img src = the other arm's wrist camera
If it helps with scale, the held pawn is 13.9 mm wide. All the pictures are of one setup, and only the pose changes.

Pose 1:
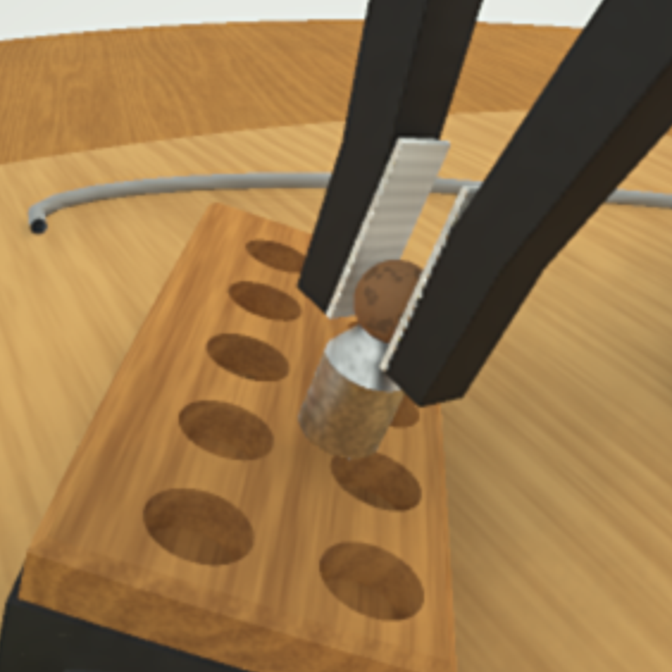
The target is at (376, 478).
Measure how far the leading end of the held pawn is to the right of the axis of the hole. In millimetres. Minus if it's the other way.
-8.9

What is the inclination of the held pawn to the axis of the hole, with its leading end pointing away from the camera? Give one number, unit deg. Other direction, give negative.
5
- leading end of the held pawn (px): (338, 431)
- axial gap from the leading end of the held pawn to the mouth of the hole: 7.2 mm

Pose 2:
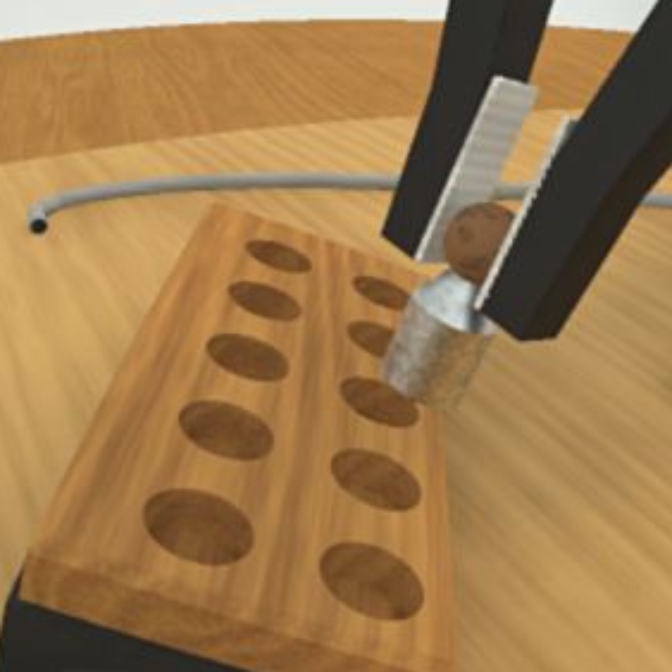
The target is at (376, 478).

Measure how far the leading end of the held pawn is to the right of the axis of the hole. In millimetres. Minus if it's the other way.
0.0

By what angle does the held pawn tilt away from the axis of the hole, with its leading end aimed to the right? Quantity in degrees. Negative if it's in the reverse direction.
0

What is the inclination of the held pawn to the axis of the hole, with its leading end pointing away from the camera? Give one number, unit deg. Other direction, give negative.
0
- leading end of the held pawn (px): (420, 384)
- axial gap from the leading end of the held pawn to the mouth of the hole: 19.2 mm

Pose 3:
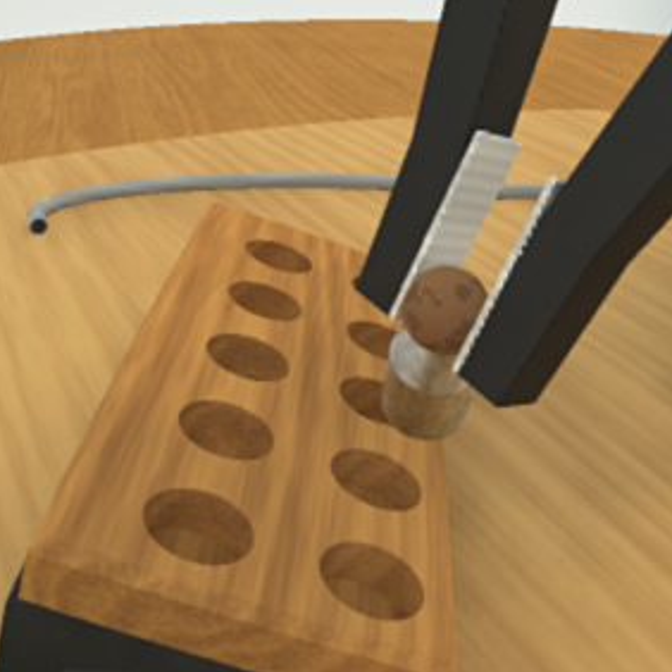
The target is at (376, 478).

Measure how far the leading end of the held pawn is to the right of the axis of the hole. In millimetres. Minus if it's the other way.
2.0

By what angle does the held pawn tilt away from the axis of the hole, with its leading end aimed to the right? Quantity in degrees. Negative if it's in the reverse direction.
7

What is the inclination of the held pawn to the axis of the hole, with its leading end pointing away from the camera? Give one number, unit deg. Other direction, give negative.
31
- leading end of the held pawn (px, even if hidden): (425, 405)
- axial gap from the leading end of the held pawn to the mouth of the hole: 14.9 mm

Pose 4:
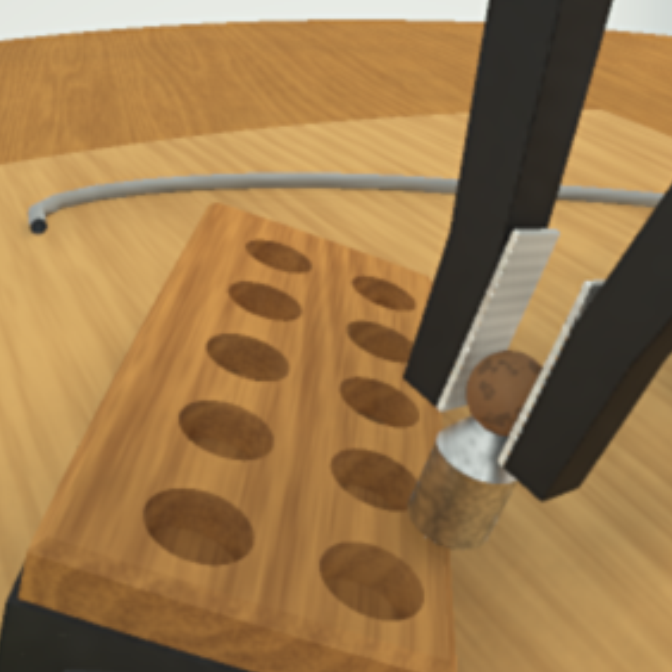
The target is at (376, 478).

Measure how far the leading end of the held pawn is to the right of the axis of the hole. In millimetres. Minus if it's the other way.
13.3

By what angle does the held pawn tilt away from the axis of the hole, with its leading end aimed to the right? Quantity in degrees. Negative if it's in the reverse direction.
2

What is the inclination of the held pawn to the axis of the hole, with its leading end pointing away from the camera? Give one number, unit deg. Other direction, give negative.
3
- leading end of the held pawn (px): (447, 521)
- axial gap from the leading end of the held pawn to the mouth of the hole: 3.1 mm

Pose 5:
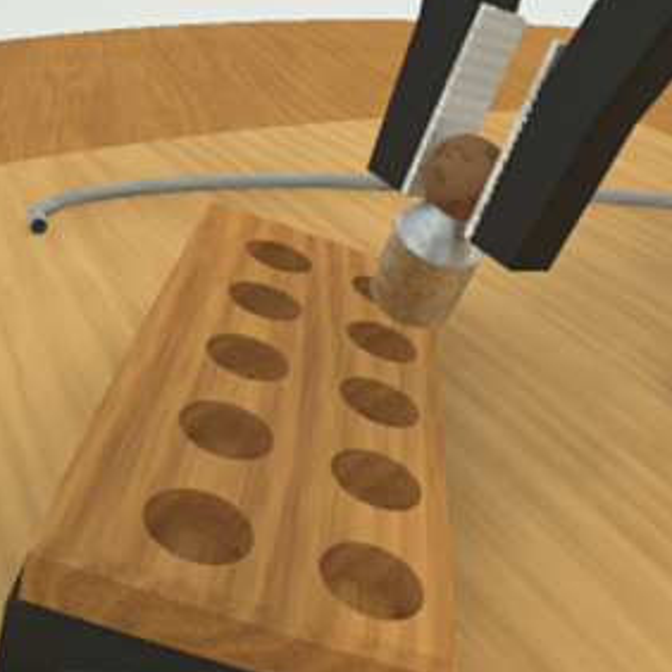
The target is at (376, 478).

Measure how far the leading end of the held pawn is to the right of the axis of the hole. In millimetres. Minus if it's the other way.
-7.0

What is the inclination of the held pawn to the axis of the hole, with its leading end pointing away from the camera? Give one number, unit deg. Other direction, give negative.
20
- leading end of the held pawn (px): (411, 297)
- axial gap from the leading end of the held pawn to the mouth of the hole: 29.3 mm

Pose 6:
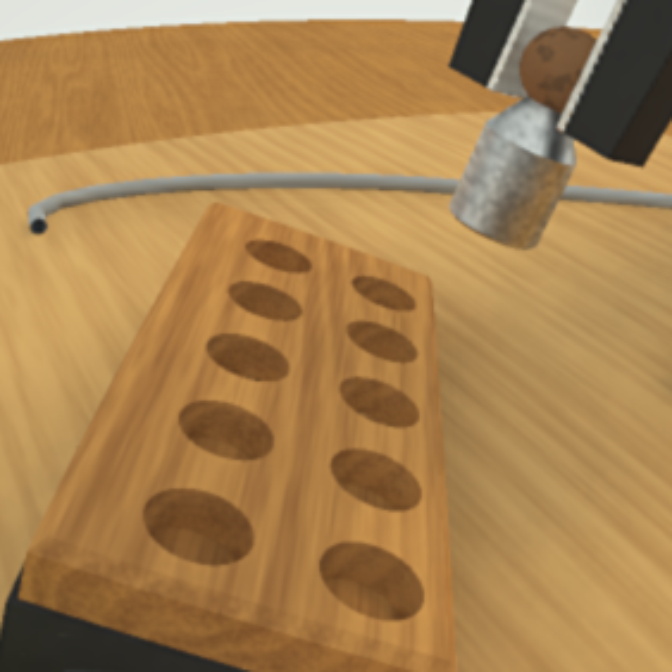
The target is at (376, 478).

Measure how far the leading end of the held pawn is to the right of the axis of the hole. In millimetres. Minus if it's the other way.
-0.3

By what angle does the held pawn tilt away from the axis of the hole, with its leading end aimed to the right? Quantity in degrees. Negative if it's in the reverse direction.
0

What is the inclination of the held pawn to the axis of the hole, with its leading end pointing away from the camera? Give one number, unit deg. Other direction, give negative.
0
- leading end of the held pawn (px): (492, 227)
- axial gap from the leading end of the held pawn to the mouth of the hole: 47.3 mm

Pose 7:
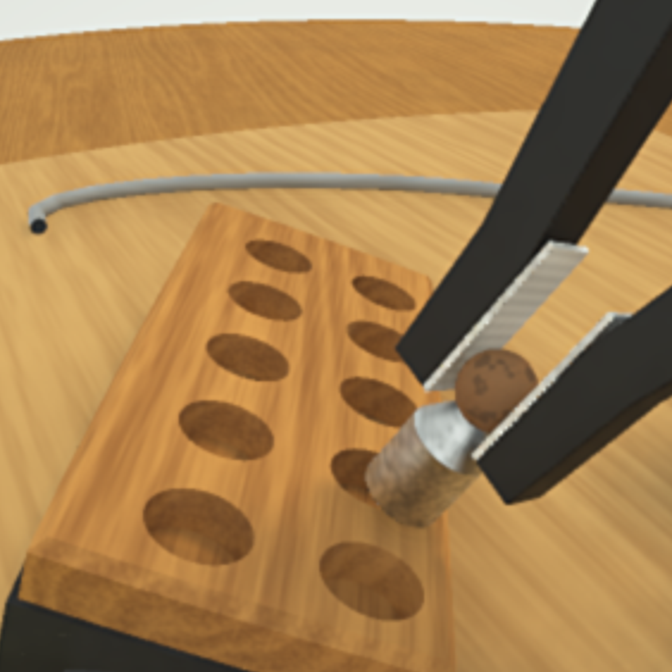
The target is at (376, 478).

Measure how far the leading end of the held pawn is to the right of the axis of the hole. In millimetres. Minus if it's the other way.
4.6

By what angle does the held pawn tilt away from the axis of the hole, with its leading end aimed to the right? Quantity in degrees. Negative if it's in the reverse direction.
-14

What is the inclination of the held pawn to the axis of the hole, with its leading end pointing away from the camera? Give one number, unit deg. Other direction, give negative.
4
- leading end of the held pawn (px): (400, 494)
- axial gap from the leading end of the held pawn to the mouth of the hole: 2.8 mm

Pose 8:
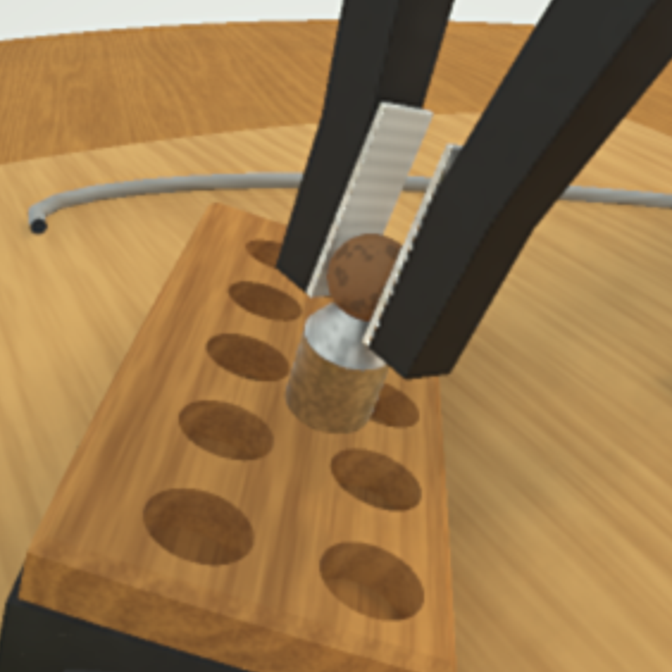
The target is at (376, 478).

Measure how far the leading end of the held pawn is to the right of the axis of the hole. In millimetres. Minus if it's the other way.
-12.1

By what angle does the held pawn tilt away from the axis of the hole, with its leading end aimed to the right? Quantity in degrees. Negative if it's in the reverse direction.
2

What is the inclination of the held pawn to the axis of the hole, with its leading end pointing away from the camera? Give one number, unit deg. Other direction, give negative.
13
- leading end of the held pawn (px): (327, 404)
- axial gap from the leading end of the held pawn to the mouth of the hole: 11.6 mm
